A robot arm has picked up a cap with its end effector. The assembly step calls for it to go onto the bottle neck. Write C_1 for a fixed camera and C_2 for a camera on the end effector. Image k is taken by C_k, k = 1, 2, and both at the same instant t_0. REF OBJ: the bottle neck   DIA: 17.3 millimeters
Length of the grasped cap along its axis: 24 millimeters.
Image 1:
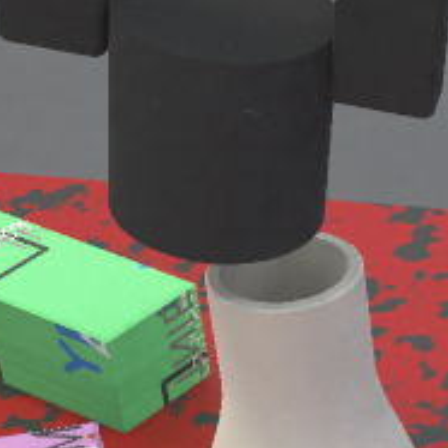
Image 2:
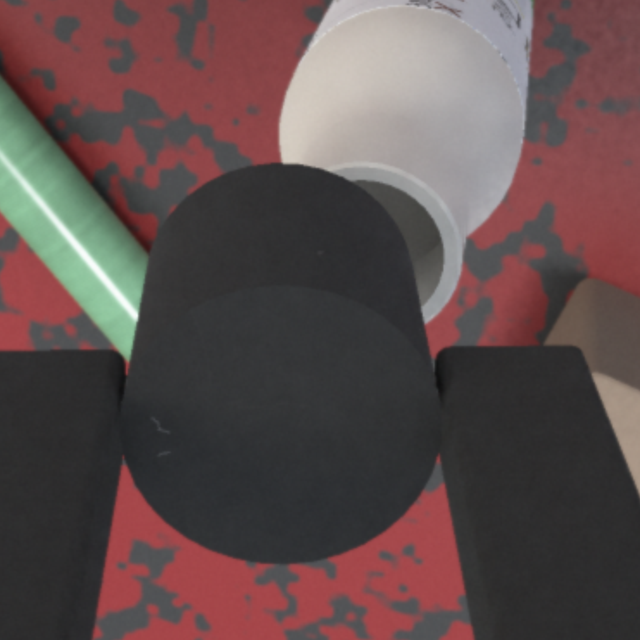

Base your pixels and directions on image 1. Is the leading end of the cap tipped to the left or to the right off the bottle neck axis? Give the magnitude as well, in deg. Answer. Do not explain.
9° left
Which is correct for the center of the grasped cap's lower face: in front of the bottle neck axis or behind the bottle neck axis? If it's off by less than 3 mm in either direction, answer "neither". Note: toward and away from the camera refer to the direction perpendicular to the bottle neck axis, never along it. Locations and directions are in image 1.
neither
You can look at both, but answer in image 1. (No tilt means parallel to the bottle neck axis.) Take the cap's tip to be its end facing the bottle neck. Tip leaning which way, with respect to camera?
Away from the camera.
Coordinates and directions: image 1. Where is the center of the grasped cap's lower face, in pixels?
(217, 207)
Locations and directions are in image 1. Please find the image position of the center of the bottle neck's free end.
(284, 268)
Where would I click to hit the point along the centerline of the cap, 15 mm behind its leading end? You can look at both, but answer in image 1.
(222, 84)
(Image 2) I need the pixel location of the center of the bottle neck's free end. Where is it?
(364, 255)
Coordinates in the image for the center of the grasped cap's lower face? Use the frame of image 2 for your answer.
(279, 288)
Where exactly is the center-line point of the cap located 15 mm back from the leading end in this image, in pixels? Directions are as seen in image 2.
(280, 372)
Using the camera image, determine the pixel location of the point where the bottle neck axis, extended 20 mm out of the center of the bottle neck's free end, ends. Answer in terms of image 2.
(333, 360)
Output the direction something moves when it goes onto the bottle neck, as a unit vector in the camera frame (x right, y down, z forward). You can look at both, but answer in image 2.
[0.18, -0.44, 0.88]
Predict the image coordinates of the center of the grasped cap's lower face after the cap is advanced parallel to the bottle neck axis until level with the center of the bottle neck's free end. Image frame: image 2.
(293, 252)
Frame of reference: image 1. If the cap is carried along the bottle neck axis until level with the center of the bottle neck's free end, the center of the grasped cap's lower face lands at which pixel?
(226, 266)
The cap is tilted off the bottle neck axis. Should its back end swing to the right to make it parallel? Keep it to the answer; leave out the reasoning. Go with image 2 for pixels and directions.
No
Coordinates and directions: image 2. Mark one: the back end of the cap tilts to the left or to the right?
right
